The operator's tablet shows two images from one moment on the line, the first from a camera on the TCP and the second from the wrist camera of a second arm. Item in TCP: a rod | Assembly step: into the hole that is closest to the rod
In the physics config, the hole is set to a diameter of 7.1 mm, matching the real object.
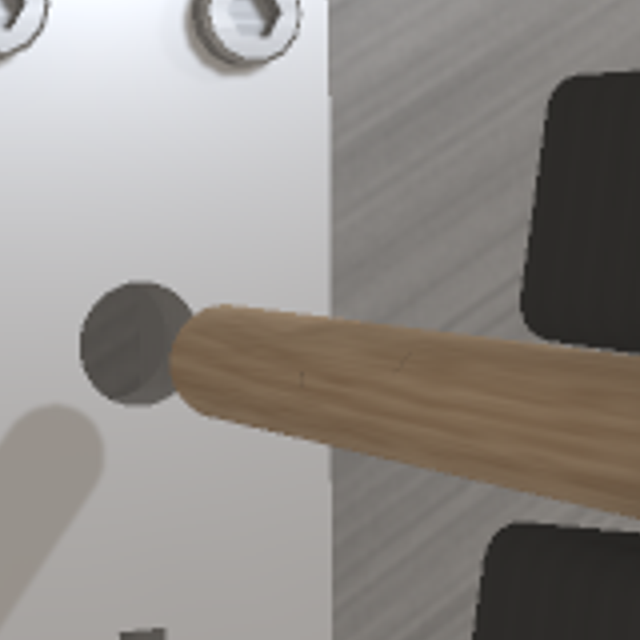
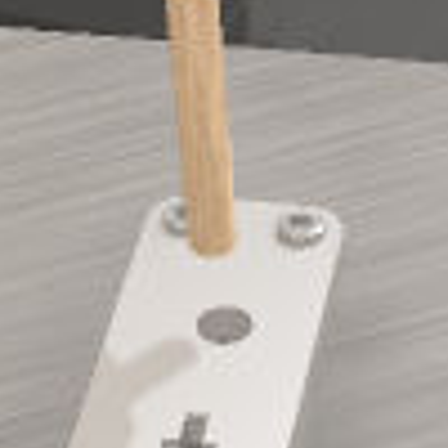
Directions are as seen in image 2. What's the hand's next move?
It's lined up and straight, so push it straight in.
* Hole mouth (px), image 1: (140,344)
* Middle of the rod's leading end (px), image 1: (224,361)
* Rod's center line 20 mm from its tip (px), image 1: (401,393)
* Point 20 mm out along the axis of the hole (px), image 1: (285,369)
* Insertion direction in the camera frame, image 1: [-0.53, -0.02, 0.85]
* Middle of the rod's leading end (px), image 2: (213,241)
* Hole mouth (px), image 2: (224,325)
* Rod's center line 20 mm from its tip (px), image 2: (201,108)
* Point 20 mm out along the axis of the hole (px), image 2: (213,199)
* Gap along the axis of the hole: 13.4 mm
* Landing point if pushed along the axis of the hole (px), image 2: (220,324)
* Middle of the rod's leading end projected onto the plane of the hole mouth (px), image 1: (131,345)
